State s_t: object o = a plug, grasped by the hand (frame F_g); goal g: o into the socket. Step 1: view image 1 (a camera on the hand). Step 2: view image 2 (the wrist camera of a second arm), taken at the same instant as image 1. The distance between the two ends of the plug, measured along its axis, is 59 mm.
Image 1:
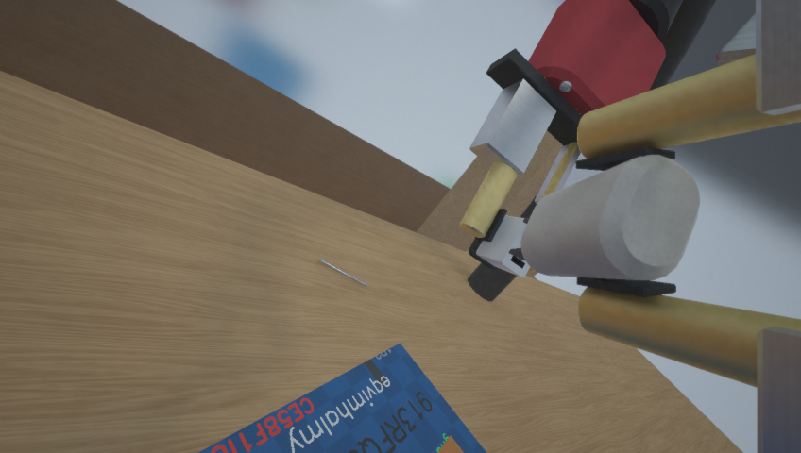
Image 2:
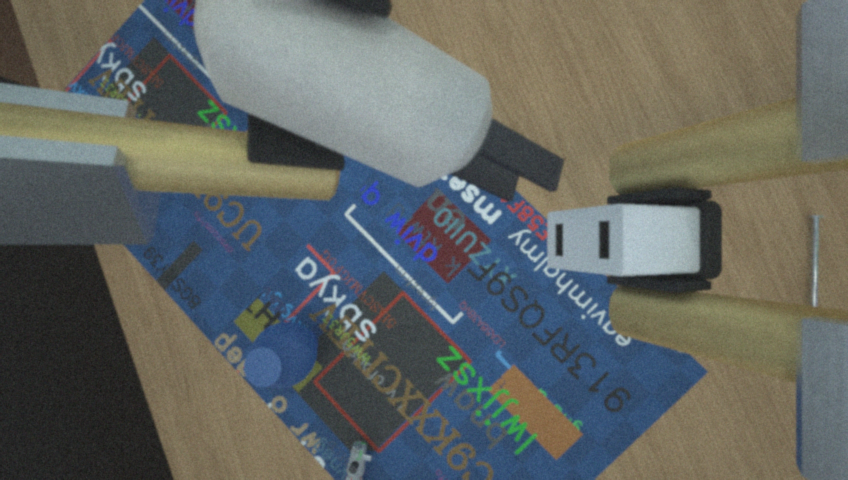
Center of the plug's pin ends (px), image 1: (523, 239)
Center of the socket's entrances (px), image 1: (525, 248)
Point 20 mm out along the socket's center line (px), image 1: (564, 258)
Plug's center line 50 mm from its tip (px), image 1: (627, 220)
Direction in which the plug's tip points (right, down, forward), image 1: [-0.07, 0.12, 0.99]
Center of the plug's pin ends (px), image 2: (535, 183)
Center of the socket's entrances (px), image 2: (579, 240)
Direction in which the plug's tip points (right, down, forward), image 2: [0.87, 0.33, 0.37]
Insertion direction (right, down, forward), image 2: [0.95, 0.00, 0.31]
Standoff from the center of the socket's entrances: 10.6 mm
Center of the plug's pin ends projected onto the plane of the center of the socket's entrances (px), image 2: (578, 185)
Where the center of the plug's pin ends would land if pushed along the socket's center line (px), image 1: (505, 235)
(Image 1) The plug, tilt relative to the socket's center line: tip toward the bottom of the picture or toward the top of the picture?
Down
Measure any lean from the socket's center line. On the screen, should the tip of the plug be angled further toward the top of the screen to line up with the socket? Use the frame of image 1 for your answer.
Yes
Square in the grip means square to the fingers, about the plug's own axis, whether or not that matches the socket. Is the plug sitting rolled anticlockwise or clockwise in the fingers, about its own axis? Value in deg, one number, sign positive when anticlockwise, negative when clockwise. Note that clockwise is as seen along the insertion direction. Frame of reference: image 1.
-28
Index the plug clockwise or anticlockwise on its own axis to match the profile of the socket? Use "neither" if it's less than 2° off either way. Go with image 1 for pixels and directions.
Clockwise
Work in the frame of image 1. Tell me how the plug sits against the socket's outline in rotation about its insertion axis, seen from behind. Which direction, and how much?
Counterclockwise, 3 degrees
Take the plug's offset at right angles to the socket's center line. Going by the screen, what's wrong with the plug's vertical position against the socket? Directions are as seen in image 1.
It's high
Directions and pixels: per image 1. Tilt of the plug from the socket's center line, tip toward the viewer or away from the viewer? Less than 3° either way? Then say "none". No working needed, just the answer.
Away
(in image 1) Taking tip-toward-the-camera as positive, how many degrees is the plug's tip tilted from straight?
-17 degrees
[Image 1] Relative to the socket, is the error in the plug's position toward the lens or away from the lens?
Toward the lens
